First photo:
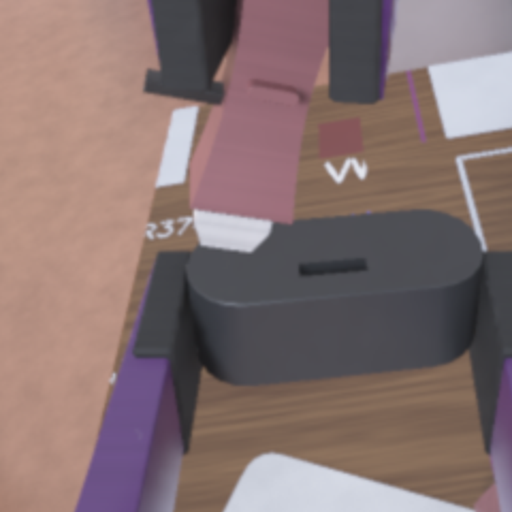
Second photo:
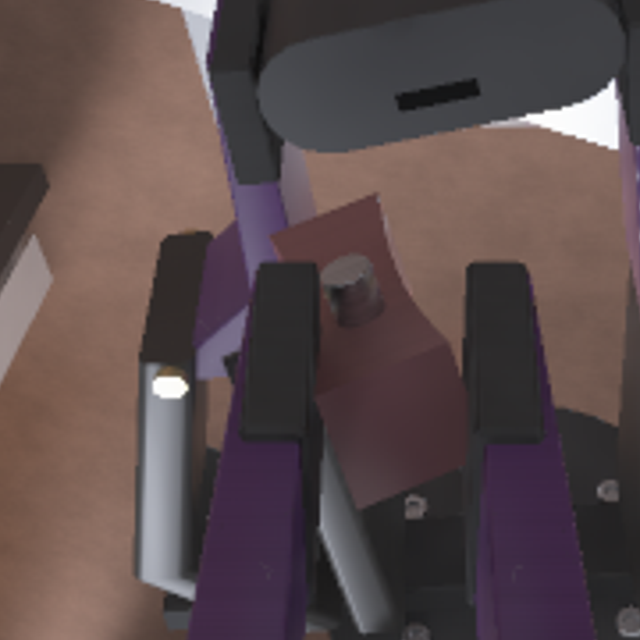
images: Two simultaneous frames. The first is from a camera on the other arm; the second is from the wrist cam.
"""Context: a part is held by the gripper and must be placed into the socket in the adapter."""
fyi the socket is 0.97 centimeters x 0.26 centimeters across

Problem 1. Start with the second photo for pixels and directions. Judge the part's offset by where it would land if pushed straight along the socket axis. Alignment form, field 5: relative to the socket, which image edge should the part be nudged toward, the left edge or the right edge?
Right edge
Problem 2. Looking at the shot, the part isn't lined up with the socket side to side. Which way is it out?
Left
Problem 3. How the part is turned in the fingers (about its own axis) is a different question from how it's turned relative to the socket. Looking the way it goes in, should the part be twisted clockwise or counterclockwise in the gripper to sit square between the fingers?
It should be twisted clockwise in the gripper.
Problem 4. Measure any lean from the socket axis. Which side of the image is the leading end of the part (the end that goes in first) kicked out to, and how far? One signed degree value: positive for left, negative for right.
12°
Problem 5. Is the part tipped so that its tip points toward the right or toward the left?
Its tip points toward the left.
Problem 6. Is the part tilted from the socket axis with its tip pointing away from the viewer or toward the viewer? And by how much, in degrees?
away, 16°
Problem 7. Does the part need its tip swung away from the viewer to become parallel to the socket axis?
no
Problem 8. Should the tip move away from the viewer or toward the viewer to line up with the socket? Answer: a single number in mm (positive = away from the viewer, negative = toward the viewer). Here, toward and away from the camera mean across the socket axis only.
-10.3
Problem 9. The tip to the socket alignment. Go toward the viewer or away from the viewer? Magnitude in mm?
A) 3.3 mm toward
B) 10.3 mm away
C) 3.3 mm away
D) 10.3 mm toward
D
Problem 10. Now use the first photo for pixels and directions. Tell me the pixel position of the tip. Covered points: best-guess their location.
(226, 245)
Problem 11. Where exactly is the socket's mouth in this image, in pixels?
(333, 267)
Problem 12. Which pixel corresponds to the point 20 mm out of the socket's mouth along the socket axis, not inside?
(331, 151)
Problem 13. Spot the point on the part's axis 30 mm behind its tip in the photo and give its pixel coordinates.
(281, 20)
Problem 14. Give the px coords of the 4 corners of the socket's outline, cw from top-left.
(298, 263), (365, 257), (368, 270), (299, 276)
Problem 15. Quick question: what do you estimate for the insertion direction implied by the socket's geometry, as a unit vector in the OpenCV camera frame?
[0.01, 0.88, 0.48]
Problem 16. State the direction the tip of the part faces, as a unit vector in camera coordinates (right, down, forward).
[-0.25, 0.94, 0.25]
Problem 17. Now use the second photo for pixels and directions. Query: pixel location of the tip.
(329, 230)
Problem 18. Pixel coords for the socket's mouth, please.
(437, 95)
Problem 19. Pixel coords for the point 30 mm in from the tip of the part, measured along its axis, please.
(385, 378)
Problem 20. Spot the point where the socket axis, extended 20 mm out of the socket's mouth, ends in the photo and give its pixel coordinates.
(441, 213)
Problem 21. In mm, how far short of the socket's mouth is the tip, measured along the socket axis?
11.6 mm
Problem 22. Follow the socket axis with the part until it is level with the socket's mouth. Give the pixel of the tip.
(334, 163)
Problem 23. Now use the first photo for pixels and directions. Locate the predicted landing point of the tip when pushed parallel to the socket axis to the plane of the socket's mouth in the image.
(232, 312)
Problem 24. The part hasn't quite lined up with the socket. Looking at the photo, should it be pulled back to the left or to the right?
It should be pulled back to the right.
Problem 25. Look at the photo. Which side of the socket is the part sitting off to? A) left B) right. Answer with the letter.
A
